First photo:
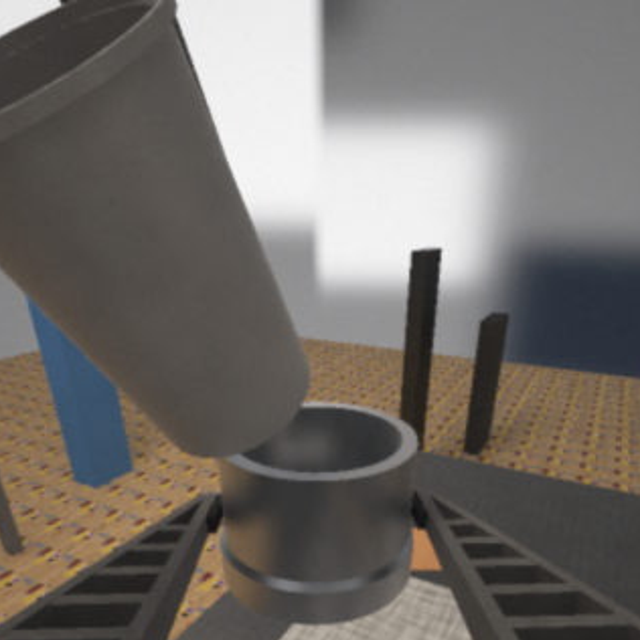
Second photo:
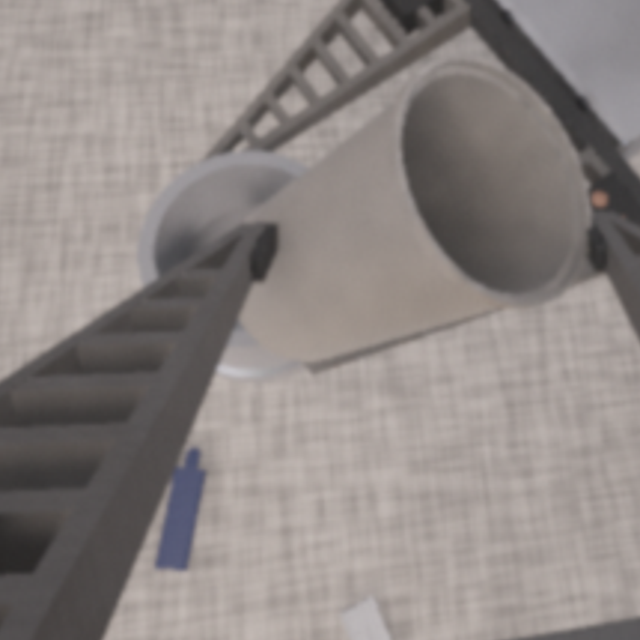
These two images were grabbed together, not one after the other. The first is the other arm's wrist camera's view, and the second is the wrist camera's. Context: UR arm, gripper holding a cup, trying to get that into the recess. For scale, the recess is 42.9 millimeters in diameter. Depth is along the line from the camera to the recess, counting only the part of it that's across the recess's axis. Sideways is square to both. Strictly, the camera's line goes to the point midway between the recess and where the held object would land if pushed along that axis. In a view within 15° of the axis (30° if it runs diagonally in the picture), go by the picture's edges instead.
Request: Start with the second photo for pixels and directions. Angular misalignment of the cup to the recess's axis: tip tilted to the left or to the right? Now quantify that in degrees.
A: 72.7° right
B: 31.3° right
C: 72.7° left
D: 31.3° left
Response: D
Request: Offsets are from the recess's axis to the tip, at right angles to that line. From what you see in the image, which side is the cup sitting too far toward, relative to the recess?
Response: The right
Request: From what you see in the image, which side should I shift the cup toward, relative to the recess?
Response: The left
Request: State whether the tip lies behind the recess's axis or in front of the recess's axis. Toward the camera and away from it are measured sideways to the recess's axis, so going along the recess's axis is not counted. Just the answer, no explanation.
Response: in front
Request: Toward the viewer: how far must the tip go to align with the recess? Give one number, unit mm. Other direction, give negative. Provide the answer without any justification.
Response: -17
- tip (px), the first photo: [235, 393]
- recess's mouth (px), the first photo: [317, 434]
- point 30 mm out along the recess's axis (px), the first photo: [317, 311]
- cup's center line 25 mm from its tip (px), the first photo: [178, 306]
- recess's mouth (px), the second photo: [245, 243]
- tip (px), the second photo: [303, 278]
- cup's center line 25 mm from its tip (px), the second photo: [366, 245]
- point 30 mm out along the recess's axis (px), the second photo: [227, 193]
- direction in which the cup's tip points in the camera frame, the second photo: [-0.64, 0.34, 0.69]
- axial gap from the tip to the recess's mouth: 12 mm
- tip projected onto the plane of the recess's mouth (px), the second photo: [306, 294]
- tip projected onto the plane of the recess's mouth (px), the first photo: [239, 442]
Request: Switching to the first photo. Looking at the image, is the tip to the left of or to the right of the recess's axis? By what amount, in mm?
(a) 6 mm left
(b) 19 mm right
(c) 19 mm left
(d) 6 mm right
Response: c
